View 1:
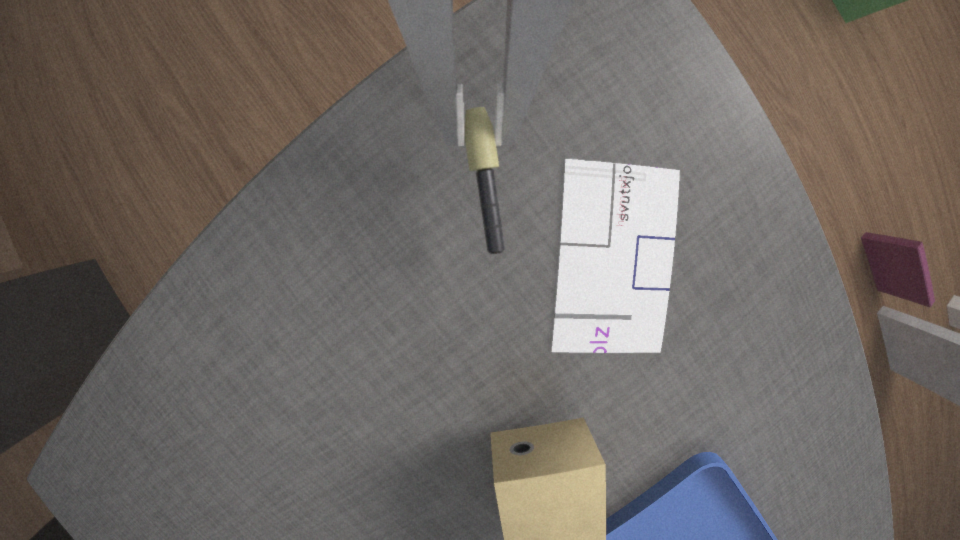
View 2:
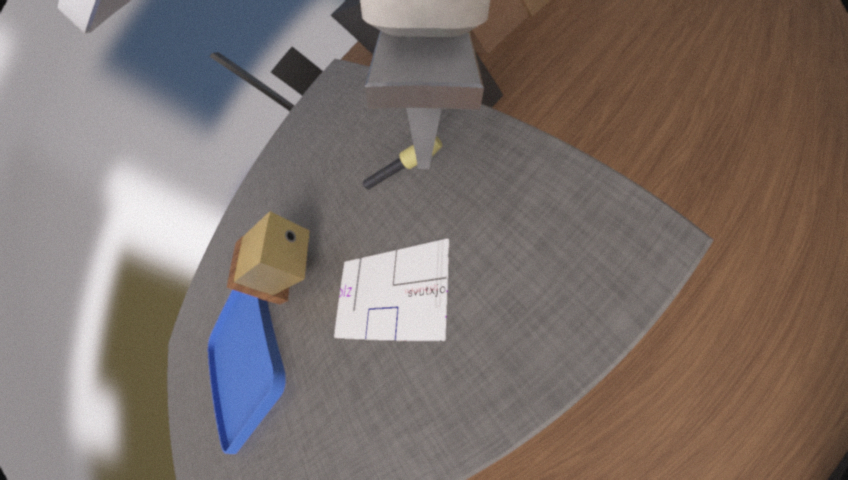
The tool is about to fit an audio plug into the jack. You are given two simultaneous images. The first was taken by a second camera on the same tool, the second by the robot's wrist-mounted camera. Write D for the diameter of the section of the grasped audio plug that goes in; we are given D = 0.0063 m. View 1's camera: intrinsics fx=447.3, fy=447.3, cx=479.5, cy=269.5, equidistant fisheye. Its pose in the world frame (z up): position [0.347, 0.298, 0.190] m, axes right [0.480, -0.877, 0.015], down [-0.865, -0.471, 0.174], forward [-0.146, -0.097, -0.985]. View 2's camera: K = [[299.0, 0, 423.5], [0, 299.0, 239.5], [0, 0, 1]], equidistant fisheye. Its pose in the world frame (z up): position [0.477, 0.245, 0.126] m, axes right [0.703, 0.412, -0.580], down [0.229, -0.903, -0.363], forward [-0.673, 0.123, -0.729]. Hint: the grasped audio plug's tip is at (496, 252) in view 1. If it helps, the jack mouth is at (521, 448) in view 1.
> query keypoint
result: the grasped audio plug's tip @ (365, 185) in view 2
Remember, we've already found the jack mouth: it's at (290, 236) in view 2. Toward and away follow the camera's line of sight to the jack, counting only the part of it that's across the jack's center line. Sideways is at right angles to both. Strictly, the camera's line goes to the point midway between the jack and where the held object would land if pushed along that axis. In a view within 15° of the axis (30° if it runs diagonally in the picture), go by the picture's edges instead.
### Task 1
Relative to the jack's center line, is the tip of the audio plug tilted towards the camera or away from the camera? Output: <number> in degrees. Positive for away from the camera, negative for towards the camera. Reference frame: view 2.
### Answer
0
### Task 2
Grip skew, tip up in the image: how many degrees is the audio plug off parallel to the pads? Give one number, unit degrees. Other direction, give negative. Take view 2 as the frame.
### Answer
-7
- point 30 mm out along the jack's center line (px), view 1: (513, 384)
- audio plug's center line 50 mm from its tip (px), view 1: (475, 113)
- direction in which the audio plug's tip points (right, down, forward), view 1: [0.15, 0.97, 0.17]
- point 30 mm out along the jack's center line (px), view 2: (313, 219)
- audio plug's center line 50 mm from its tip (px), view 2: (436, 142)
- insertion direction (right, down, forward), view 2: [-0.81, 0.36, 0.46]
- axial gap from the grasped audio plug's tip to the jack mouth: 81.1 mm
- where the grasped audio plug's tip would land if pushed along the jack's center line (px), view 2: (290, 236)
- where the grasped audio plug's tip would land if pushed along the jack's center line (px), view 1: (523, 448)
